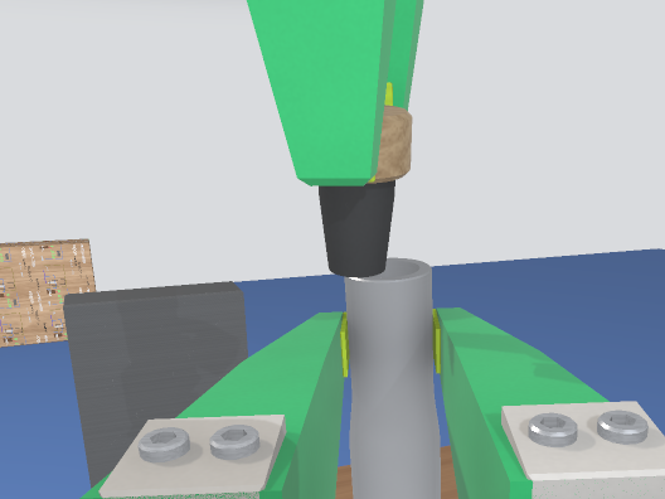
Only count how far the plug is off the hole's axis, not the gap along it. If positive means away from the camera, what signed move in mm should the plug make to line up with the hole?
+25 mm
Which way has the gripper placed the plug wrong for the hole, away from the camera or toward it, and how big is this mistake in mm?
Toward the camera, 25 mm.
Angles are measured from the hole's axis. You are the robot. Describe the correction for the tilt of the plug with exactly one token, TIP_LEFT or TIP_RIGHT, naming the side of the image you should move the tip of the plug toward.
TIP_RIGHT
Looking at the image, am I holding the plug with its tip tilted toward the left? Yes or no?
Yes
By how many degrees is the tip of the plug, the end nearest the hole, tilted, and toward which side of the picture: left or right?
3° to the left
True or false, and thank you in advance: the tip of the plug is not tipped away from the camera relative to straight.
False
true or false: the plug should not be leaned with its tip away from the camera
true
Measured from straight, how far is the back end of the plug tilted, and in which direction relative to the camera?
5°, toward the camera
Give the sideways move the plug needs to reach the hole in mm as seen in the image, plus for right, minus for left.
+7 mm
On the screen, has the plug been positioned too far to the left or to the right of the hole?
It has been positioned too far to the left.
